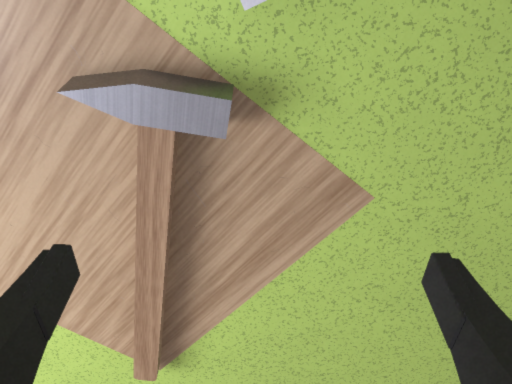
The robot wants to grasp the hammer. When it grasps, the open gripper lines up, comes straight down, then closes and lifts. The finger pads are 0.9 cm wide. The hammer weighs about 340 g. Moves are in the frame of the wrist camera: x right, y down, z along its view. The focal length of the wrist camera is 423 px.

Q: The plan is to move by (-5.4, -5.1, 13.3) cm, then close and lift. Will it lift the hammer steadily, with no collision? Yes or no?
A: Yes

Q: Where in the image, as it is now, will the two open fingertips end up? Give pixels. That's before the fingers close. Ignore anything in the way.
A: (81, 133) and (240, 137)
